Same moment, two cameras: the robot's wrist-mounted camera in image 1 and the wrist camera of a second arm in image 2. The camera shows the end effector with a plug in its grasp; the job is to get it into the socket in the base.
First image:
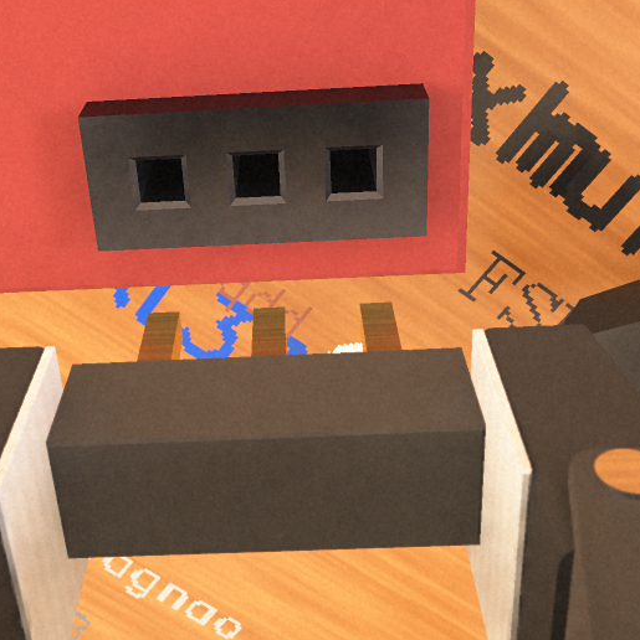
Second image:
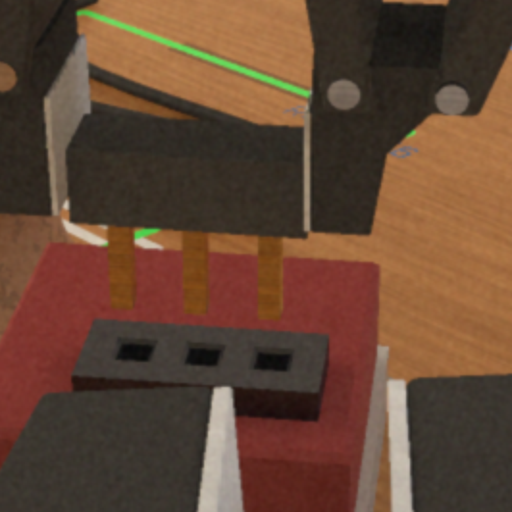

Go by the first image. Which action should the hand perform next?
Shift the plug 0.23 cm left and 1.09 cm toward the camera. Then guide it straight in.
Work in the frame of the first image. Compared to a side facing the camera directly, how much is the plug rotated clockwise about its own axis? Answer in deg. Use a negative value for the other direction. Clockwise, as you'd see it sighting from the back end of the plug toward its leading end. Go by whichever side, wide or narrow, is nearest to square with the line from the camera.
-3.9
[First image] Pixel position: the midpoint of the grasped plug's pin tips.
[270, 321]
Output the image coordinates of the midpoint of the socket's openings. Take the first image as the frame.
[256, 178]
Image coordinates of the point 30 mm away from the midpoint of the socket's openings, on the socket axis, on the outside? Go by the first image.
[248, 294]
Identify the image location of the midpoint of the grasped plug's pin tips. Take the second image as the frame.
[196, 308]
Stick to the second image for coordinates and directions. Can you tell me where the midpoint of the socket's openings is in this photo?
[202, 354]
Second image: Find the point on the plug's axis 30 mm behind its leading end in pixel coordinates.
[193, 141]
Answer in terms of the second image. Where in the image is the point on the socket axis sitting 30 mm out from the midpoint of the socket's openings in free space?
[198, 201]
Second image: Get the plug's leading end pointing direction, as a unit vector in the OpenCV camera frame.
[-0.01, 0.86, 0.51]
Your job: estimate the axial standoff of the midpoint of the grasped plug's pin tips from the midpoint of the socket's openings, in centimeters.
1.63 cm
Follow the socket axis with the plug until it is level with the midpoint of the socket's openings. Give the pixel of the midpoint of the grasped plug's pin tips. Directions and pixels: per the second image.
[199, 391]
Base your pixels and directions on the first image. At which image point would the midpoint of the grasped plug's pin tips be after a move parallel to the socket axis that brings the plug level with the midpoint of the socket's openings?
[271, 257]
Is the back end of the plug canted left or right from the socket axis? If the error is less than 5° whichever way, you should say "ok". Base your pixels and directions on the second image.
ok
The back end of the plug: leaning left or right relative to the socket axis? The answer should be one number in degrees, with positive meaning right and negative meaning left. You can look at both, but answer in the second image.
0.4
